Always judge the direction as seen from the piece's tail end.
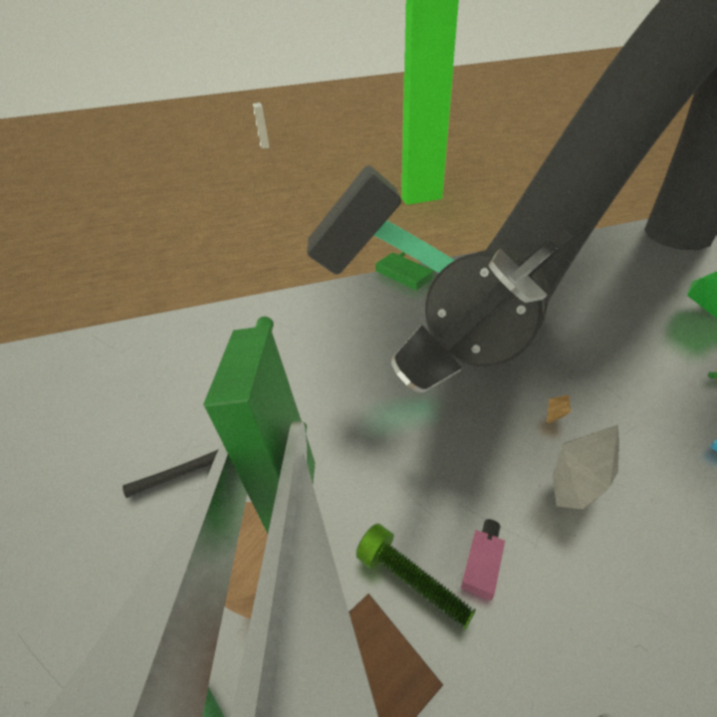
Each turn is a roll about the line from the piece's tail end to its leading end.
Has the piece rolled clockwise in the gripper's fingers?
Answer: No
